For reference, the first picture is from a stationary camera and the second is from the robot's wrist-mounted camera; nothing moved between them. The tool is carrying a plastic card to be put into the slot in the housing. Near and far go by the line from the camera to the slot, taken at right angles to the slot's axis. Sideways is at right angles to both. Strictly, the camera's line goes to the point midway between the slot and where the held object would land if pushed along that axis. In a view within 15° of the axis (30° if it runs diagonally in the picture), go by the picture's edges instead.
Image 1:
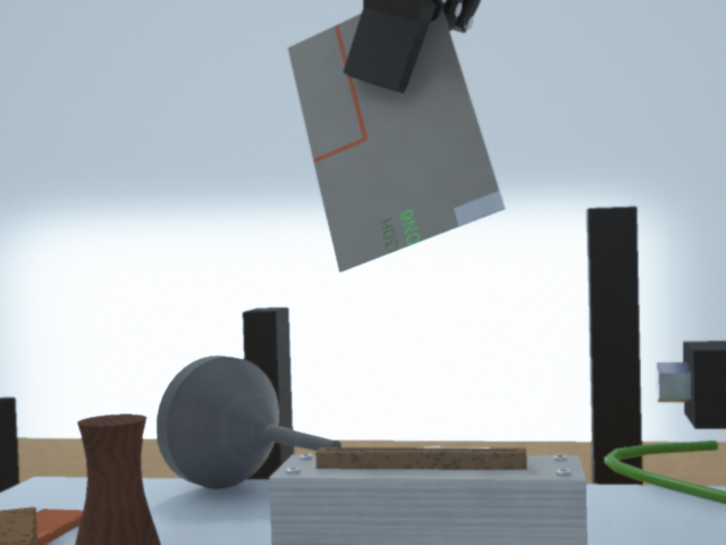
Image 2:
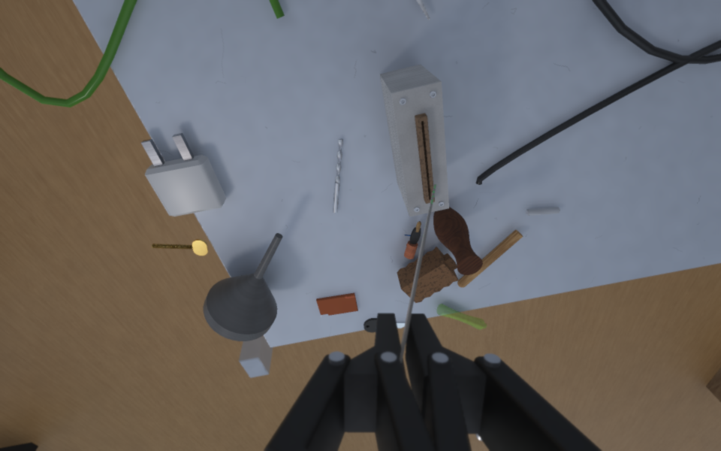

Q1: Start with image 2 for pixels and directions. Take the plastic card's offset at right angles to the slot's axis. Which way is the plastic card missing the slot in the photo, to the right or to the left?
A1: It's missing it to the left.

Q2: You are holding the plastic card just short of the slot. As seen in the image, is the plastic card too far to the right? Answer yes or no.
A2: No

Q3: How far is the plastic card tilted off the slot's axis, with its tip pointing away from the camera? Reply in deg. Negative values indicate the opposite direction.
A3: -8

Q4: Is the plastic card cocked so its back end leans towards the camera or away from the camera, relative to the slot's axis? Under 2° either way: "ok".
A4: away

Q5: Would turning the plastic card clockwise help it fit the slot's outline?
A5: No.

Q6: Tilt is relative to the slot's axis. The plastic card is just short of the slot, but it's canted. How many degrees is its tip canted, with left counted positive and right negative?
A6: -27°

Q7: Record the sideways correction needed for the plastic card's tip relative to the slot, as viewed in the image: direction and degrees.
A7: Left, 27°
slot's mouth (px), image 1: (420, 449)
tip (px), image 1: (420, 242)
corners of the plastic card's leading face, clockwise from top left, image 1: (342, 271), (500, 210), (501, 211), (343, 272)
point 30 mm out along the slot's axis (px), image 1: (417, 344)
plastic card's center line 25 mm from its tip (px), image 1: (400, 170)
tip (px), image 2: (426, 222)
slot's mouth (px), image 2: (426, 163)
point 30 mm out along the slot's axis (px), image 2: (439, 187)
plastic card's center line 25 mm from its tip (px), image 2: (418, 266)
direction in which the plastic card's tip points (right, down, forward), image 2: [0.26, -0.79, 0.55]
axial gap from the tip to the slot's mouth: 58.8 mm
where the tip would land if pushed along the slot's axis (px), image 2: (403, 168)
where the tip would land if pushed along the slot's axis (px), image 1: (425, 439)
